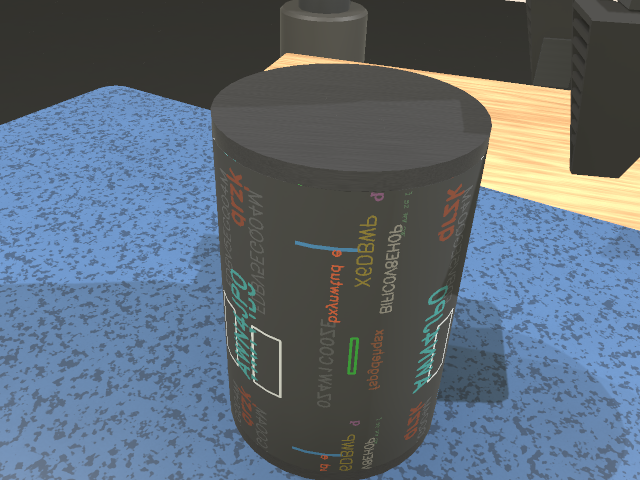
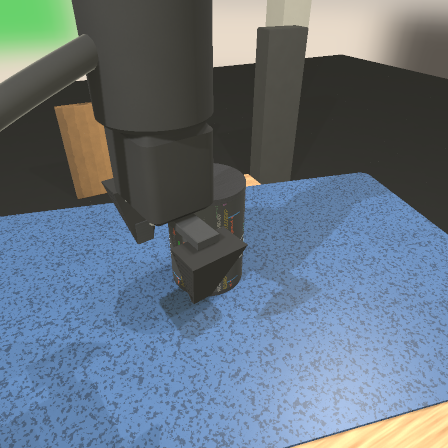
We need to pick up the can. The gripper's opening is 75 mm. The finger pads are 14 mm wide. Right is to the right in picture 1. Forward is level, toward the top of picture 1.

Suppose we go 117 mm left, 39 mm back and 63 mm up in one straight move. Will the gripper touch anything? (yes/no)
yes
